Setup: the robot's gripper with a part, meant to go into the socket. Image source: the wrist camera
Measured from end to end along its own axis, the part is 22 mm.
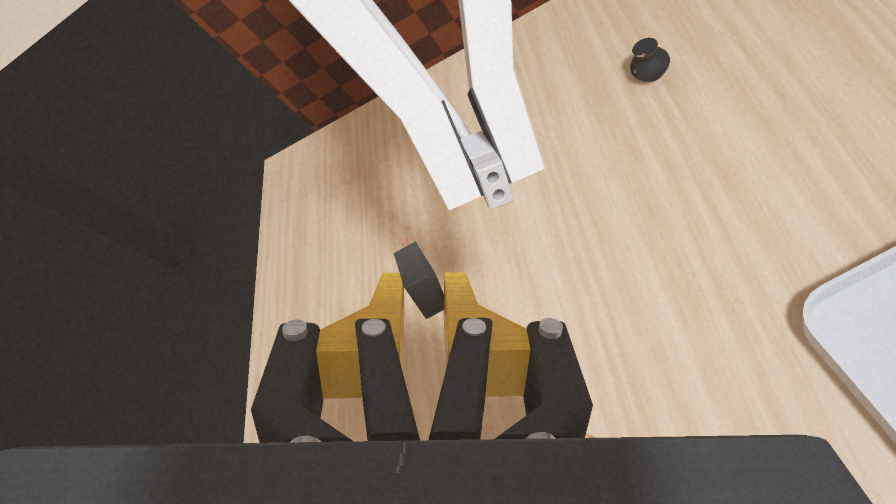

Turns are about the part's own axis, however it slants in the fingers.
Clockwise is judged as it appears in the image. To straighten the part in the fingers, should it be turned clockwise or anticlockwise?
Clockwise
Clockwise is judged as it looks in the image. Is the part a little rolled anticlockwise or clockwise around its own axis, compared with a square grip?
Anticlockwise
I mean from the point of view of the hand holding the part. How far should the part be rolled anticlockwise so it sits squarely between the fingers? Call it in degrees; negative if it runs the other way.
-26
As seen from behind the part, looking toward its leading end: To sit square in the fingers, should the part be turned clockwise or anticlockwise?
Clockwise
